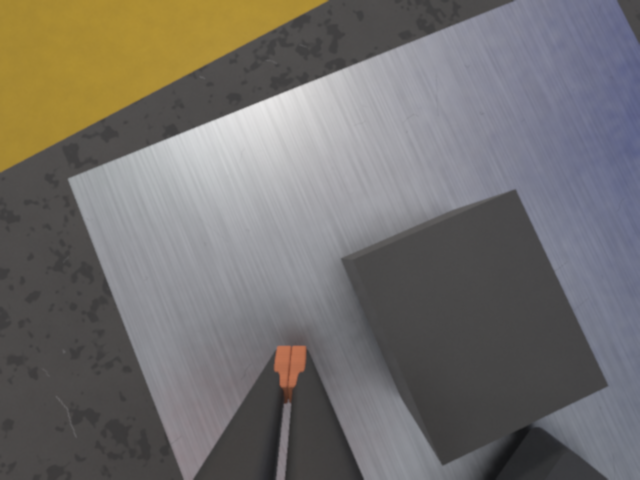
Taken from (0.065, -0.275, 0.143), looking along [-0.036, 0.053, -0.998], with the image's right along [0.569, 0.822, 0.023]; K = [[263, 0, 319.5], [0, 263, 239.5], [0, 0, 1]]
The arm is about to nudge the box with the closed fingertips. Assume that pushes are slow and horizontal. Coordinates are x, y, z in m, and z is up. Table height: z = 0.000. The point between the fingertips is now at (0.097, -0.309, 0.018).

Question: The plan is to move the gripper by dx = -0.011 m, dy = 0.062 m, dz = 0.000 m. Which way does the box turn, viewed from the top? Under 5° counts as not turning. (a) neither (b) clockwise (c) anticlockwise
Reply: b
